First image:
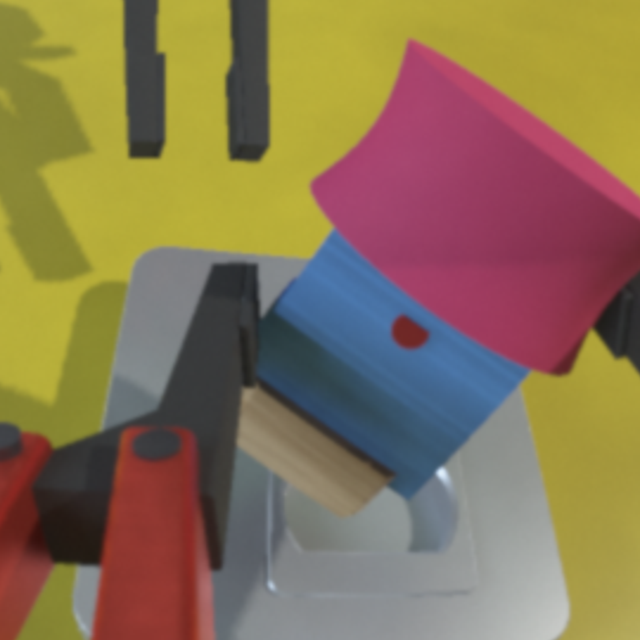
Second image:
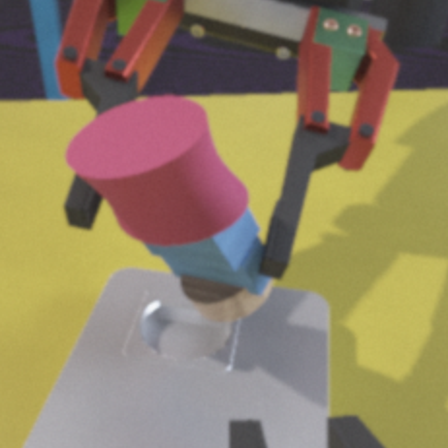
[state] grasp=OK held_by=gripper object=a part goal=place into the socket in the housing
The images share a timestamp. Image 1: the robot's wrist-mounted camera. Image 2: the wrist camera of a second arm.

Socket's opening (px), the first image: (370, 503)
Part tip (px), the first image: (296, 452)
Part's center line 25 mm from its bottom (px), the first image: (389, 344)
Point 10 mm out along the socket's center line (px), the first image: (382, 477)
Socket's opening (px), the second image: (186, 325)
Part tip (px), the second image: (234, 287)
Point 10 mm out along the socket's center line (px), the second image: (186, 303)
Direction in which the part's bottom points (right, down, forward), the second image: [0.44, 0.55, 0.71]
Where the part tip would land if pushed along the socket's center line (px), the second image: (230, 329)
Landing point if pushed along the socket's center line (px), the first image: (283, 505)
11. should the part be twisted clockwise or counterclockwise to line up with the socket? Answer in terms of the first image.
counterclockwise
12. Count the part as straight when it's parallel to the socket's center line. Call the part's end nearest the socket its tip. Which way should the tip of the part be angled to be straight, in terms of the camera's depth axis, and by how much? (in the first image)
Away from the camera, 22°
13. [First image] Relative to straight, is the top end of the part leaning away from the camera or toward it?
It leans 22 degrees away from the camera.
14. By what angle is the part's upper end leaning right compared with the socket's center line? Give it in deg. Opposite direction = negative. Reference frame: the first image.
+20
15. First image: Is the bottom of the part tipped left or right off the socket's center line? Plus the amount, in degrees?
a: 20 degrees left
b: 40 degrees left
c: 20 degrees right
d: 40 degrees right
a
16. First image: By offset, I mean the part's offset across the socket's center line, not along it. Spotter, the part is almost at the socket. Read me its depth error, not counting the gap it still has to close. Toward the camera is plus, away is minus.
+5.8 mm
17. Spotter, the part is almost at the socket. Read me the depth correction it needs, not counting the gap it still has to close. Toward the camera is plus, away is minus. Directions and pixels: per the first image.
-5.8 mm
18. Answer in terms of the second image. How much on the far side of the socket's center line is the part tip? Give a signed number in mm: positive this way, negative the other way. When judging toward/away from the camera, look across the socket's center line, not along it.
-1.2
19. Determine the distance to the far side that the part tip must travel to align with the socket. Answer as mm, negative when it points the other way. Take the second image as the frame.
+1.2
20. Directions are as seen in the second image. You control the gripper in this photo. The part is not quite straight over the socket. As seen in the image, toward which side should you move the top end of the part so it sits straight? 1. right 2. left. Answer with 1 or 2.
1
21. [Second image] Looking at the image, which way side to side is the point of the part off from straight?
Right
